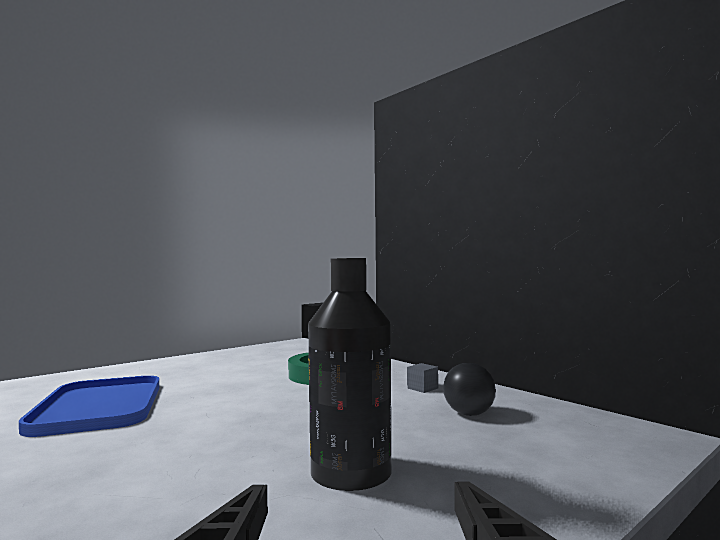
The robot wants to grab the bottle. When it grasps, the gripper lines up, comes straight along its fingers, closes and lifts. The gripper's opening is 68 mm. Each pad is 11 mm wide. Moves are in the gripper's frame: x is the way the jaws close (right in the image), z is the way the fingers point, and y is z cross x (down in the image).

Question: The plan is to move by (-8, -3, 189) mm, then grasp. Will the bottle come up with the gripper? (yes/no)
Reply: yes

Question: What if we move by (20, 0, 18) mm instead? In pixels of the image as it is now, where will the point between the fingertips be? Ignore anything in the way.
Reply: (410, 473)

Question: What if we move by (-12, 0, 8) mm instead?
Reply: (330, 486)

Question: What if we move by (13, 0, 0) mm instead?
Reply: (395, 496)

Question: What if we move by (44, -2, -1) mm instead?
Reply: (483, 490)
